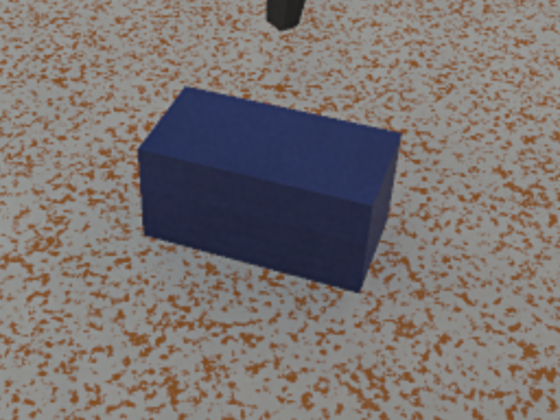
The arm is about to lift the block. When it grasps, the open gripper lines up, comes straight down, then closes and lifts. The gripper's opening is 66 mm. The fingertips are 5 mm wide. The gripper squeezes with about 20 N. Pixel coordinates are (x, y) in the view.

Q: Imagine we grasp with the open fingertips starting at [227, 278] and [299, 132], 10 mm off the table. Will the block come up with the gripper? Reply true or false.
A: true
